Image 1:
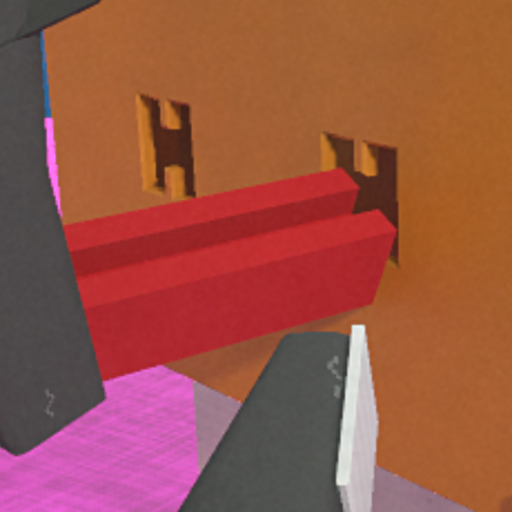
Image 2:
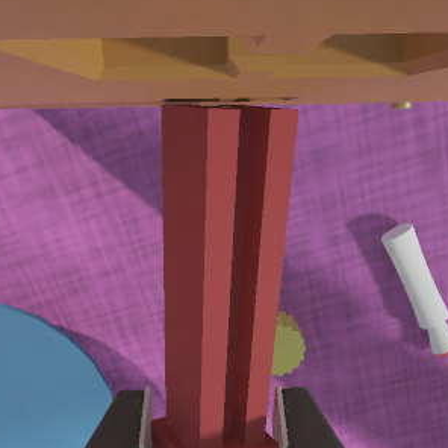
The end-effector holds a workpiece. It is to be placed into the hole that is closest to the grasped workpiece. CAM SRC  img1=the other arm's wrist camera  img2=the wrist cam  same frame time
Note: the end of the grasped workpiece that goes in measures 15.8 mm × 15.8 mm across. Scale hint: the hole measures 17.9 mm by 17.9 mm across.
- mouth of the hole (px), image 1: (359, 199)
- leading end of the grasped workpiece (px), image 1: (357, 236)
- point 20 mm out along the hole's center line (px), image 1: (253, 218)
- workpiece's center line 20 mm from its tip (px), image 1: (249, 263)
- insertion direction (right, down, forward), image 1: [0.71, -0.21, 0.67]
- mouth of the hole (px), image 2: (227, 100)
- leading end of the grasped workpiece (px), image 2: (227, 106)
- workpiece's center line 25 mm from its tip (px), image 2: (221, 264)
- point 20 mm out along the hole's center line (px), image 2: (227, 240)
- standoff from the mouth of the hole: 1 mm
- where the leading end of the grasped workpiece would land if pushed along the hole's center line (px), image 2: (227, 101)
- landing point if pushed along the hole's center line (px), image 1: (360, 235)
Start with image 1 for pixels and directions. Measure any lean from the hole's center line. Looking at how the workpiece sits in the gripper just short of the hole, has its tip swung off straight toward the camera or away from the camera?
Its tip has swung 3° toward the camera.
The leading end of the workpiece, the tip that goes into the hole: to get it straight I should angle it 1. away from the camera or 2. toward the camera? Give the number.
1
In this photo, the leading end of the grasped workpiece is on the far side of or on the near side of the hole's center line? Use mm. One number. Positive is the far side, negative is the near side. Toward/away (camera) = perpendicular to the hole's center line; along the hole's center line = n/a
+2
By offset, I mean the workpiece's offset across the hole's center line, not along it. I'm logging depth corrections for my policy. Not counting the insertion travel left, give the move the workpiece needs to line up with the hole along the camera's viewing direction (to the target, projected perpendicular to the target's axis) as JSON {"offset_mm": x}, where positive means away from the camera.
{"offset_mm": -2}
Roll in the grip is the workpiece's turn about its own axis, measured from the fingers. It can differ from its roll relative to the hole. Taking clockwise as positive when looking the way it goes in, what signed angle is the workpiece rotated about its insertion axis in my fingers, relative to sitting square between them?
29°
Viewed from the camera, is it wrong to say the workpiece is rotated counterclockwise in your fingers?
Yes
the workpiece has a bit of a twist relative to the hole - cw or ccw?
cw
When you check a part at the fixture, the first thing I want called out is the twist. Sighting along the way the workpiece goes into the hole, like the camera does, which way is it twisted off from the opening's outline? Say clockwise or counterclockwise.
clockwise
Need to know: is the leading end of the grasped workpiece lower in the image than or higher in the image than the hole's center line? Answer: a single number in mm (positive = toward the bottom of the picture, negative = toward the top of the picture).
+6
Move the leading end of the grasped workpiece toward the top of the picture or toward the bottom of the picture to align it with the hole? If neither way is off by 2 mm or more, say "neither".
up
